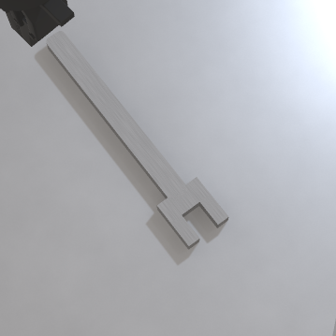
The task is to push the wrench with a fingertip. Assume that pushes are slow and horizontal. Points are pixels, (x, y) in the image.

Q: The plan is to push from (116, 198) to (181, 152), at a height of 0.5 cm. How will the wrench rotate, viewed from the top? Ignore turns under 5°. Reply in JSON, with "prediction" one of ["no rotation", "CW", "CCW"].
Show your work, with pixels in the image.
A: In the image, it goes mostly right.
The center of mass is at (135, 140).
The push's line passes below the center of mass.
Pushing right, below the center of mass, turns it counterclockwise.
Answer: {"prediction": "CCW"}
